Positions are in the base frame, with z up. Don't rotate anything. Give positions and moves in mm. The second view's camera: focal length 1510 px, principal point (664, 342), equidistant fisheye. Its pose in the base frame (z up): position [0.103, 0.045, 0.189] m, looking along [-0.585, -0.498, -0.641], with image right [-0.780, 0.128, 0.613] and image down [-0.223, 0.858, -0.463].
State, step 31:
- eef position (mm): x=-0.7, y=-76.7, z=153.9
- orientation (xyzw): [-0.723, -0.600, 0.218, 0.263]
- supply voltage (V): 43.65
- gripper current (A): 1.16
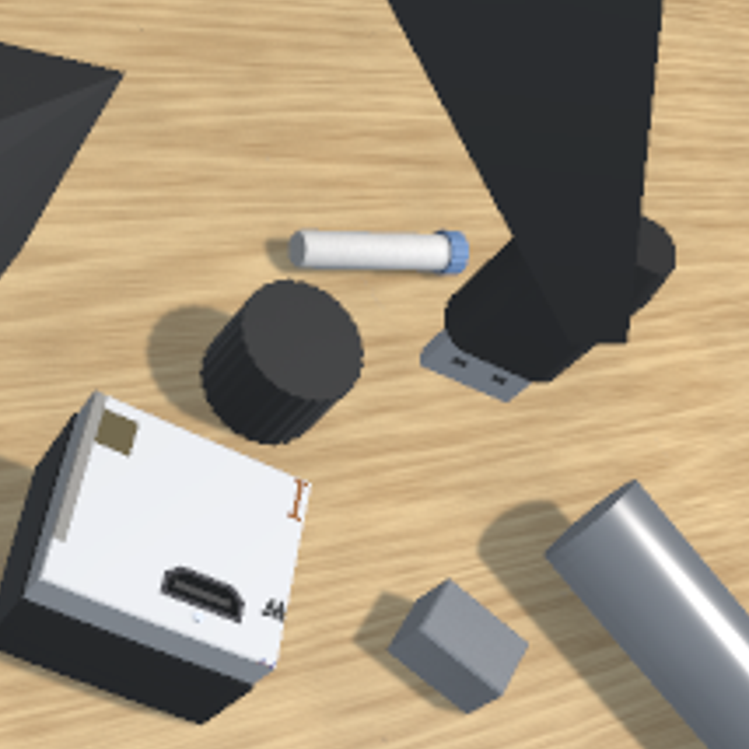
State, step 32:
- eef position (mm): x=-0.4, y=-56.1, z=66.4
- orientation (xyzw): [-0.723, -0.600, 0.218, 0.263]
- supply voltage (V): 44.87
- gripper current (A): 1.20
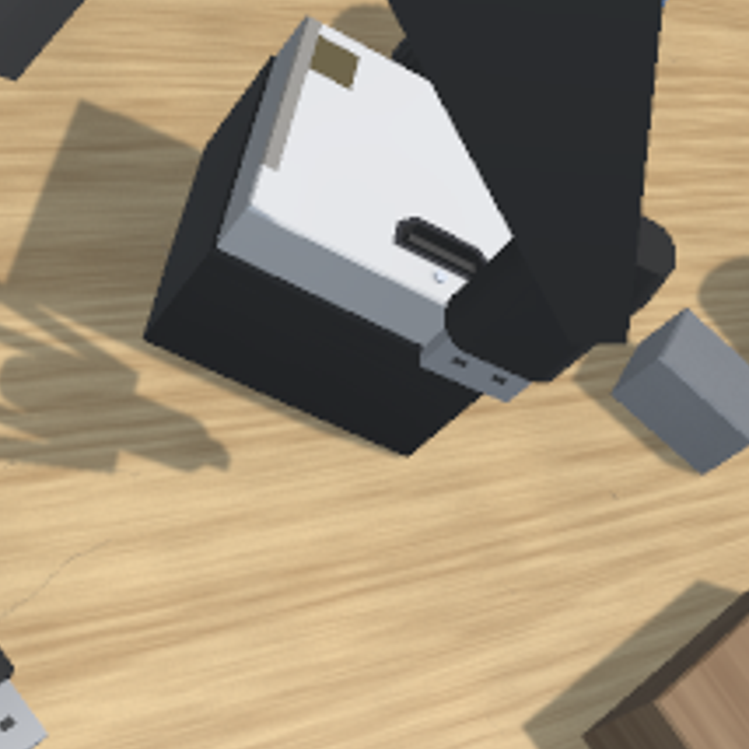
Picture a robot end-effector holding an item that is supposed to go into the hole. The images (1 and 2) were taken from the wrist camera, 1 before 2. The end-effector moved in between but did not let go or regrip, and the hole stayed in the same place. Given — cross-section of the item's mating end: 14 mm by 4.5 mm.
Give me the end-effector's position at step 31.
x=-0.7, y=-76.7, z=153.9
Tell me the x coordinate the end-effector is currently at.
-0.4 mm
